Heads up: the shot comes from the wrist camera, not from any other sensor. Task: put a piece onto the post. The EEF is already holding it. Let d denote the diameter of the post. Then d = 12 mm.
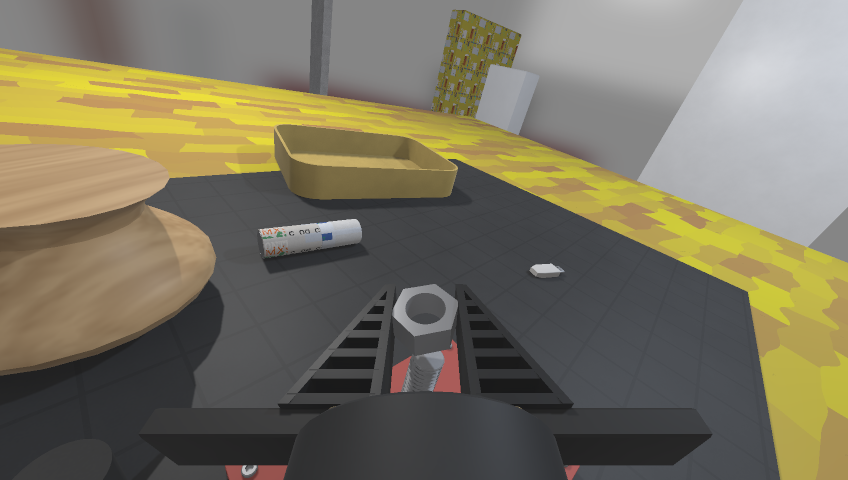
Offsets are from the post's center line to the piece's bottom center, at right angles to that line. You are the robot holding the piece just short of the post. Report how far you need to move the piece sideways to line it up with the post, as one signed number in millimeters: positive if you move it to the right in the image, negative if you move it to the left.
+4.0 mm
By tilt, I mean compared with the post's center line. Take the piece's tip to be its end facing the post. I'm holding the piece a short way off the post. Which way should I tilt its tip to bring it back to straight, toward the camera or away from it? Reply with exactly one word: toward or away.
toward
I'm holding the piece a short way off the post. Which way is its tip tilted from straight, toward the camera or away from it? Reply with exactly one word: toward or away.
away
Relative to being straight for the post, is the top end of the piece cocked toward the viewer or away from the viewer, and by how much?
Toward the viewer, 9.9°
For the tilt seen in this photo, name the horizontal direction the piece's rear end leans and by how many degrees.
Left, 10.4°
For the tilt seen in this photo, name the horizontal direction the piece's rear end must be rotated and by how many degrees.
Right, 10.4°
